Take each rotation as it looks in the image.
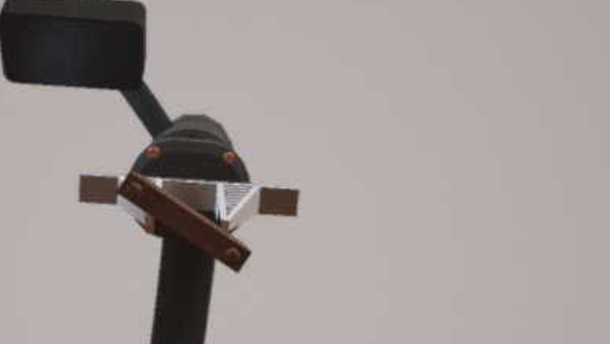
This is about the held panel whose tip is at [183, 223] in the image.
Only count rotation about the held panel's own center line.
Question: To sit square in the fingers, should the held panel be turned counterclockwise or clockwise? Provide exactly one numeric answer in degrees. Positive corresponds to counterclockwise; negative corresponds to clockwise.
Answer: 30

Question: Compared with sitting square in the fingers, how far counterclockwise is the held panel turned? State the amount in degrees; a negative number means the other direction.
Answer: -30
